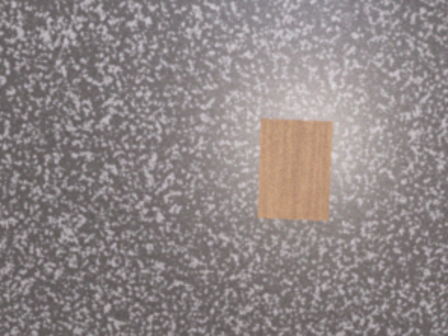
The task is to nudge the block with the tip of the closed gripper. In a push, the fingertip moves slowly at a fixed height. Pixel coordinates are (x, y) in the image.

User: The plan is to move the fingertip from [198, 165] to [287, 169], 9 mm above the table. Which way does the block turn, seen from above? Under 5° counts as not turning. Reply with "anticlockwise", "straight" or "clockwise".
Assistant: straight
